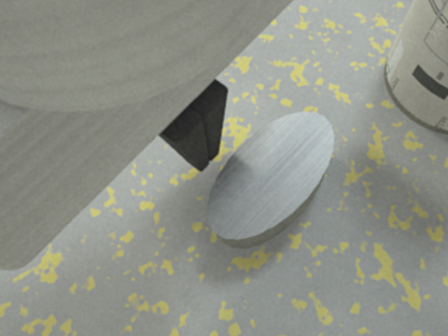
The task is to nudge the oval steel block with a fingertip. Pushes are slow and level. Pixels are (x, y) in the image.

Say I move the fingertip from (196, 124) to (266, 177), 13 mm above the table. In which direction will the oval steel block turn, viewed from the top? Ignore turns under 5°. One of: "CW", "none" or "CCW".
none

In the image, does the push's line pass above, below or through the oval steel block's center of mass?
Through it

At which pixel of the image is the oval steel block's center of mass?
(273, 180)

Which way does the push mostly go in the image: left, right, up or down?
right
